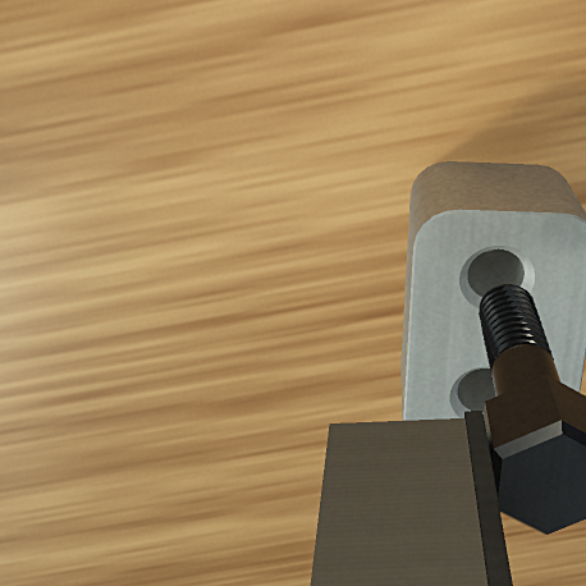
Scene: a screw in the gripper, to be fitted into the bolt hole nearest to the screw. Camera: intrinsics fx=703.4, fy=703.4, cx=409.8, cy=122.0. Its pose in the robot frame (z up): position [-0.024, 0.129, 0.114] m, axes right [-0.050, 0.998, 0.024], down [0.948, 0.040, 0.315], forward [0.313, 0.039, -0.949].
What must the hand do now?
Move the screw 1.2 mm away from the camera. Then guide it straight in.
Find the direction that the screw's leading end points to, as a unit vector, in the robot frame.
[0.00, 0.00, -1.00]
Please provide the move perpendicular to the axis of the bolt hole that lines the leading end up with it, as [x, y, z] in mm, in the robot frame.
[1.2, 0.2, 0.0]
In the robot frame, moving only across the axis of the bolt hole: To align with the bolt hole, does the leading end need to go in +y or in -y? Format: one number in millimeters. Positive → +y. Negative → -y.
0.2
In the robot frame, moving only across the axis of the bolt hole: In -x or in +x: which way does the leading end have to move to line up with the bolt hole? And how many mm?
1.2 mm +x
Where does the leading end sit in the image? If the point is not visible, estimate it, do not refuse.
(506, 307)
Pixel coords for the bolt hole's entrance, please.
(497, 279)
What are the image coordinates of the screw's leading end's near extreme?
(499, 284)
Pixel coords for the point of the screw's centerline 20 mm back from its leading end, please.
(533, 406)
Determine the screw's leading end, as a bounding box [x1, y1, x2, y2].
[478, 283, 533, 330]
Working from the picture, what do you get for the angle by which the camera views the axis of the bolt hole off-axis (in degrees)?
32
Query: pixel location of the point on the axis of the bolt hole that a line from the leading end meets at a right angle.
(506, 314)
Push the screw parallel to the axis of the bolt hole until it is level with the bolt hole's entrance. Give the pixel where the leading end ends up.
(496, 272)
